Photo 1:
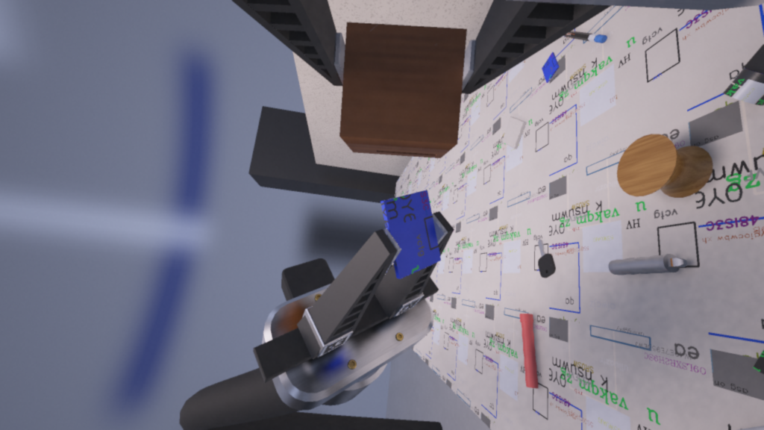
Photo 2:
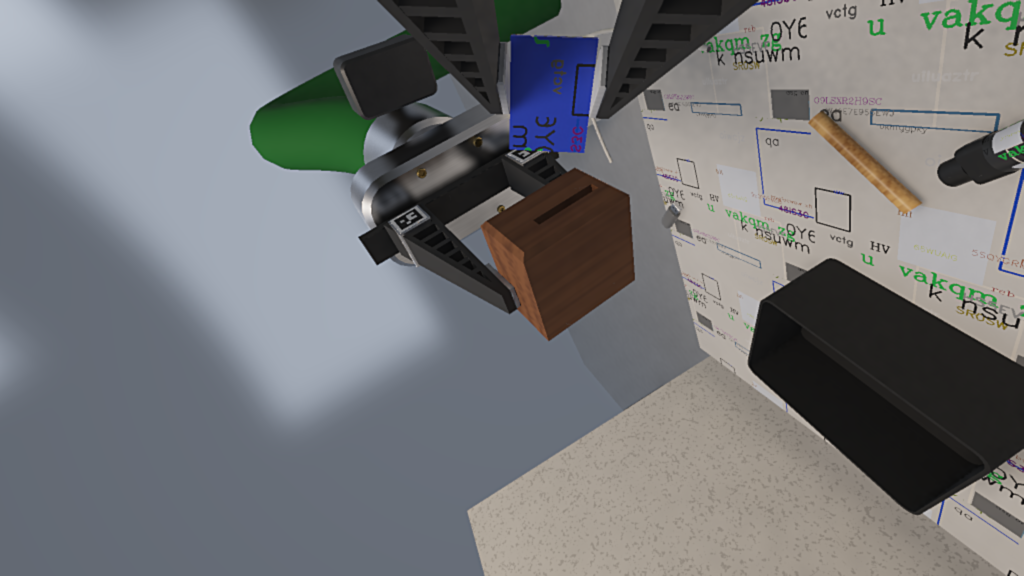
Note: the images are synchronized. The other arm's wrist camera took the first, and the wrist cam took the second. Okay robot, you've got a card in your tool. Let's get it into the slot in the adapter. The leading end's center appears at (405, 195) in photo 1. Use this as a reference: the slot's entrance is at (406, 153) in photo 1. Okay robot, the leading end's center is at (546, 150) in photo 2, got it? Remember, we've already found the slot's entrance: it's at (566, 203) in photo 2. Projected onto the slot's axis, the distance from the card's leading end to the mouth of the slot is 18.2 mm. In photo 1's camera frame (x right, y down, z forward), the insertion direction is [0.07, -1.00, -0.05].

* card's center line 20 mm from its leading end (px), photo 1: (414, 241)
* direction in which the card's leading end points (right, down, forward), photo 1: [-0.20, -0.97, -0.10]
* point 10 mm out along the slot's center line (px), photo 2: (561, 178)
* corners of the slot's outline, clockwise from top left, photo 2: (532, 220), (591, 183), (598, 187), (539, 224)
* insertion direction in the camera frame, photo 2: [0.25, 0.67, 0.70]
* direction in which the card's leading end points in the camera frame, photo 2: [-0.01, 0.76, 0.65]
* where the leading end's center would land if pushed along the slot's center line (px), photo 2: (556, 196)
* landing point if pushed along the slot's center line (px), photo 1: (408, 151)
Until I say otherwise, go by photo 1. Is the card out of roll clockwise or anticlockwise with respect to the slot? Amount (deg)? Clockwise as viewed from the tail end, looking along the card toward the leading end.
clockwise, 37.3°
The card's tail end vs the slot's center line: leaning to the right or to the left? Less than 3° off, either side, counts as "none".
right
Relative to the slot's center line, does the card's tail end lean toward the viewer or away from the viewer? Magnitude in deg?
away, 4.1°
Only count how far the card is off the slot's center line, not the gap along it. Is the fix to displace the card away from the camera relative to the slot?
Yes
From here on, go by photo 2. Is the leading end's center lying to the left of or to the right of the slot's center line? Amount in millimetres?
left, 2.7 mm
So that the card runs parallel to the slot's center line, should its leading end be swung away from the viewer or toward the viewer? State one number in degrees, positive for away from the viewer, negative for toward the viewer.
5.3
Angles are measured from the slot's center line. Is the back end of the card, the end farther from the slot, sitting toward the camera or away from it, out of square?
Away from it
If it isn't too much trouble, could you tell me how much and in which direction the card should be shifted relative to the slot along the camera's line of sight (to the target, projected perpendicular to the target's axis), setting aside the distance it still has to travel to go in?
5.5 mm toward the camera
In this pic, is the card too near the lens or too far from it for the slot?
Too far
